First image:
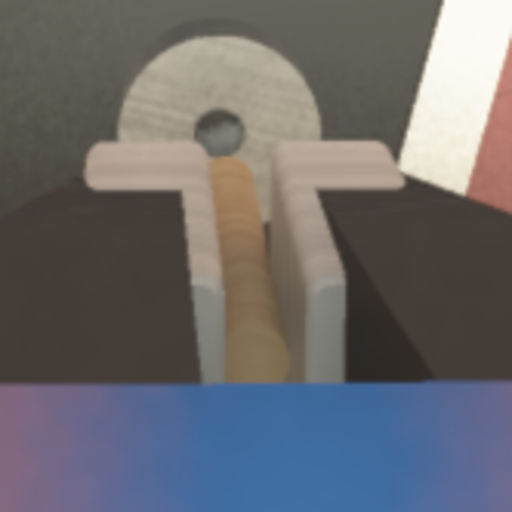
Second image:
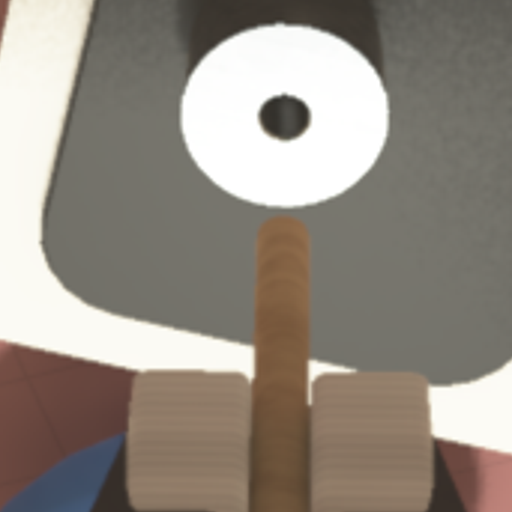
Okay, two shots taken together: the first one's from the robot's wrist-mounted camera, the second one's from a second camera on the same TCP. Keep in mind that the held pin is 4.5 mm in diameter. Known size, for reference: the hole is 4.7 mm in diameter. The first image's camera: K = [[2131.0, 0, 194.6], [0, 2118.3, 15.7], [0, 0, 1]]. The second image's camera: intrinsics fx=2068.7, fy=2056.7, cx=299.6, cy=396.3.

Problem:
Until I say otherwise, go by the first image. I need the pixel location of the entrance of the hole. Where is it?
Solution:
(219, 135)
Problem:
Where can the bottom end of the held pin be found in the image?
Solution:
(226, 182)
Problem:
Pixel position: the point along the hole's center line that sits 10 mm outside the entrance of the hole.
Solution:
(222, 156)
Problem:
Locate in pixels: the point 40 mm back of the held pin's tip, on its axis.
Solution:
(246, 315)
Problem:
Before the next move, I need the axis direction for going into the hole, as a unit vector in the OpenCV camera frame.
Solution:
[-0.02, -0.14, 0.99]
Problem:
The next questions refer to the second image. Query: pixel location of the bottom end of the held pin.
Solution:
(283, 237)
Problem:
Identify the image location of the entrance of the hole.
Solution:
(284, 118)
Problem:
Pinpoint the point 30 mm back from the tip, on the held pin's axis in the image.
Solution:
(280, 456)
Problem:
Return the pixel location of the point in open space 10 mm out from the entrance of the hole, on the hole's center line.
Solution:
(283, 173)
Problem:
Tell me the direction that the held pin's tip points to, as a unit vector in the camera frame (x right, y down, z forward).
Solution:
[0.00, -0.60, 0.80]
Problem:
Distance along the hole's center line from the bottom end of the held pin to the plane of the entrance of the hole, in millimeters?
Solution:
20.6 mm
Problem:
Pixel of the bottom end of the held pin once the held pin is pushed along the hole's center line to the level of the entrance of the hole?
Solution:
(284, 118)
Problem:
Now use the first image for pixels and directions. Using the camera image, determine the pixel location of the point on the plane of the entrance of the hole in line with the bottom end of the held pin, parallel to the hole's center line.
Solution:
(219, 135)
